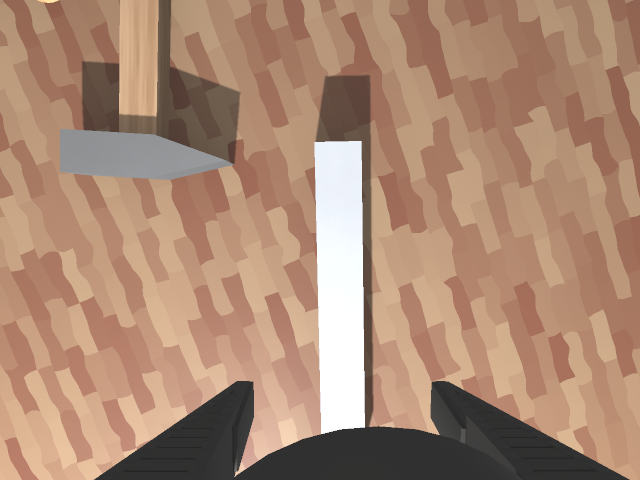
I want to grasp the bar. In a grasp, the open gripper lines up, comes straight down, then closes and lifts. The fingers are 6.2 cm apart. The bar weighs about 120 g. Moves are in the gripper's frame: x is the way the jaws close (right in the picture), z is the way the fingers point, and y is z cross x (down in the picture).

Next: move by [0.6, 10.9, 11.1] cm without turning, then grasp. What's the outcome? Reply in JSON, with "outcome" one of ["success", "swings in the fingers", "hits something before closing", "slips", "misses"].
{"outcome": "success"}
